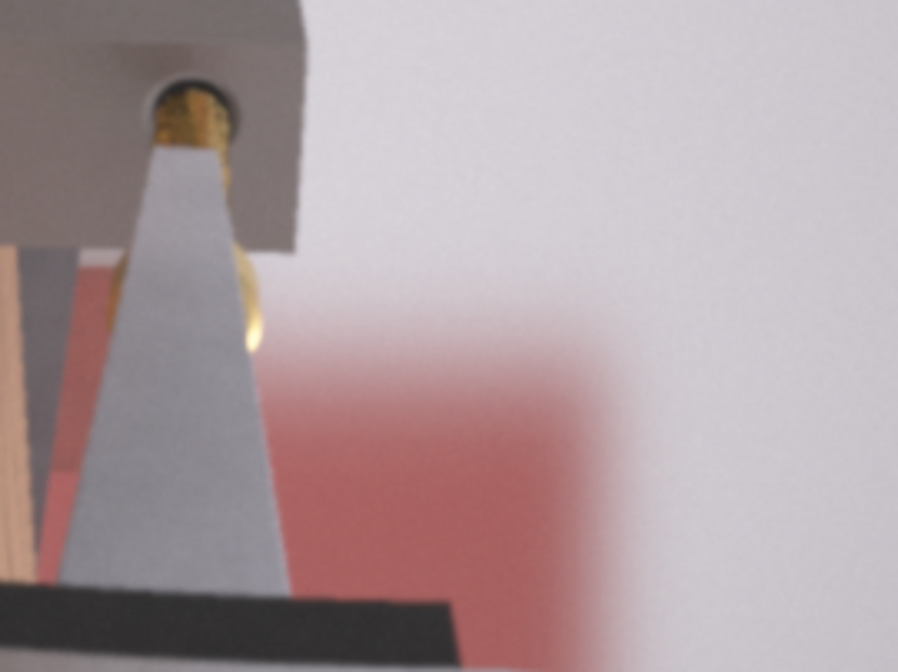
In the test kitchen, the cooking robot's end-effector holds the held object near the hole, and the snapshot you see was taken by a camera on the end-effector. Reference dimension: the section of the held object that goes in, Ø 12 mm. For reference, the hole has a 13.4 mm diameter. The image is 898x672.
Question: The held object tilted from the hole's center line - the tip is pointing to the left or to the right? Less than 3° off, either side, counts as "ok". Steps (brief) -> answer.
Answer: Tip at [190, 124]
10 mm back along its center line: [190, 145]
If it were straight, that would be at [190, 151]
The difference has a component of 0.3 px to the left
At about 6.38 px/mm, that's 0.3 / 6.38 = 0.0 mm
Its back end leans asin(0.0 / 10) = 0° that way
Answer: ok

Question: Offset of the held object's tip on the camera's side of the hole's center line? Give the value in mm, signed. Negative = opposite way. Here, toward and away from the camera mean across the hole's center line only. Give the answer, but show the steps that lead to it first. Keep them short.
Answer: Tip at [190, 124], hole at [191, 118]
Gap along the axis ≈ 2.1 mm
Pushed straight in, it lands at [190, 118]
Its miss has a component of 0.0 px further from the camera
Scale that way ≈ 5.51 px/mm
Offset = 0.0 / 5.51 = 0.0 mm
Answer: 0.0

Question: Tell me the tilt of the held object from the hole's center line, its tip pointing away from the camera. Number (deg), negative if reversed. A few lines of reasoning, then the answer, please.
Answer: If it were straight, the held object would be seen about 26° from end-on
It's seen about 20° from end-on
Its back end leans 26 - 20 = 6° nearer to the camera, so its tip points further from the camera
Answer: 6
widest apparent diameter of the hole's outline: 81 px
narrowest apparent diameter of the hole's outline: 73 px
